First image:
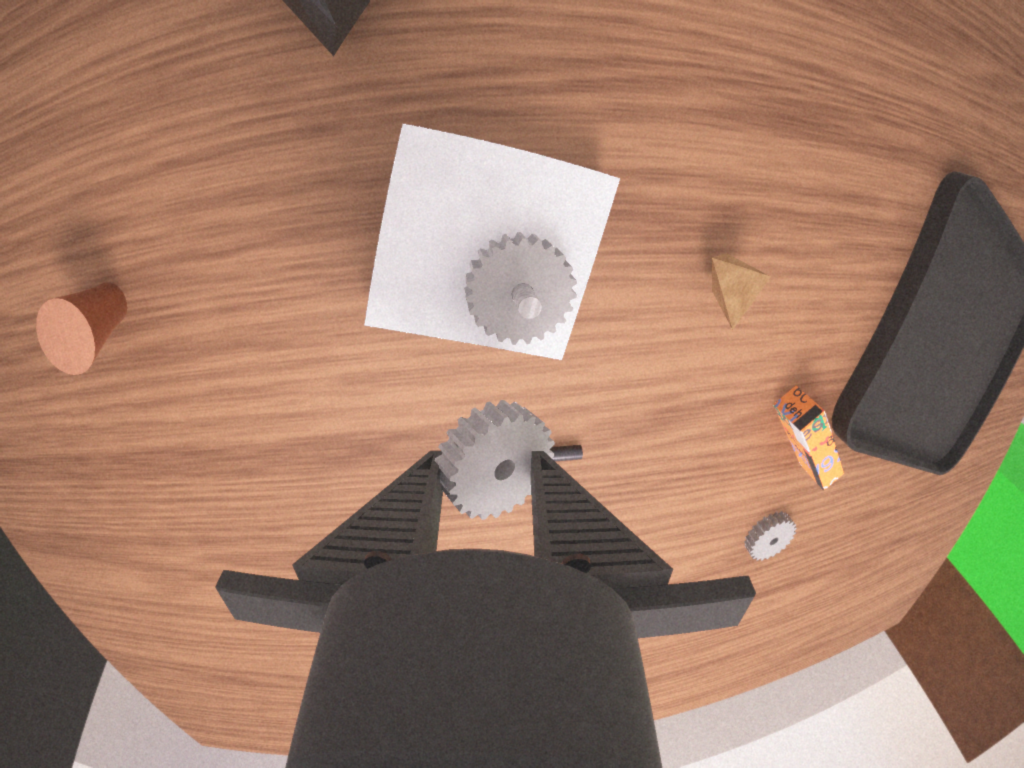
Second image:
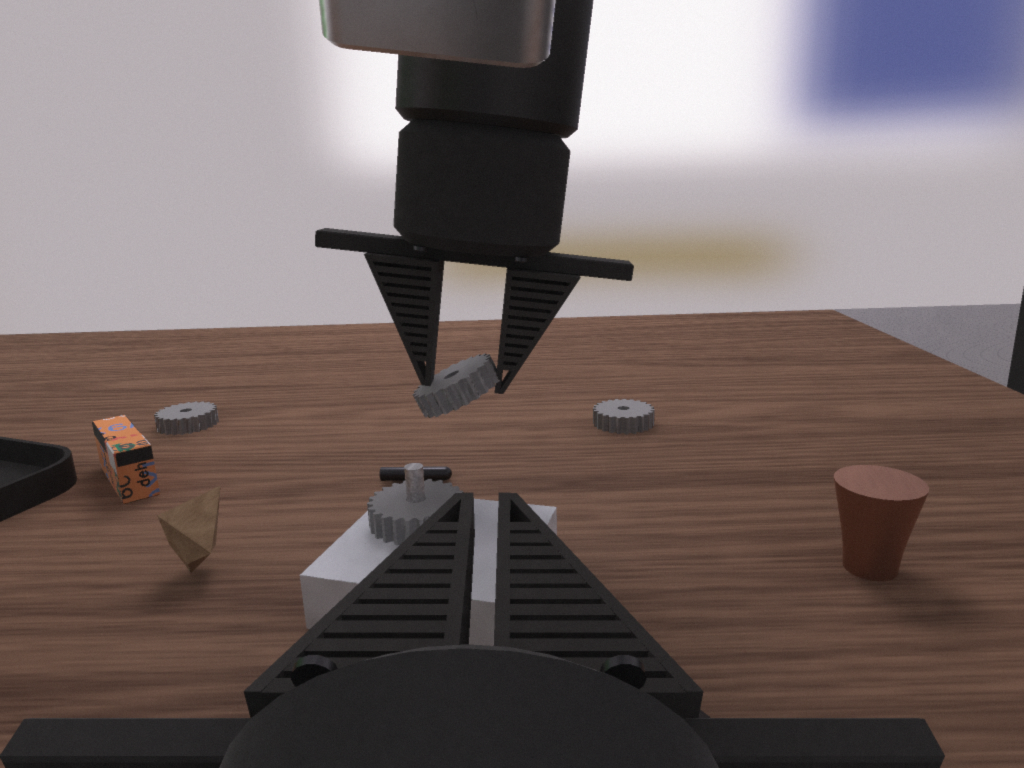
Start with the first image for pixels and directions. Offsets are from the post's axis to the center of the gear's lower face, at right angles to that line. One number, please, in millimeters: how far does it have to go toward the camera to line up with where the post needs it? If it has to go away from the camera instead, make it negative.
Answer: +33 mm

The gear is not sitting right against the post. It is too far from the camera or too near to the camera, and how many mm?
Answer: Too far from the camera, by 33 mm.

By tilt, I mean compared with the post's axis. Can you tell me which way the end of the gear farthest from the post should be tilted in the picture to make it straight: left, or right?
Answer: Left

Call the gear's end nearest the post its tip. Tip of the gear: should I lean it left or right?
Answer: Right.

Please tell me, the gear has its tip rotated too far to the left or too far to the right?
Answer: Too far to the left.

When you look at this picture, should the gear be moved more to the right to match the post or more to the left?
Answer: right

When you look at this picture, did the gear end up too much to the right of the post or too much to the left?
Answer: left

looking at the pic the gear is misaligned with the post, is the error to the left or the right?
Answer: to the left
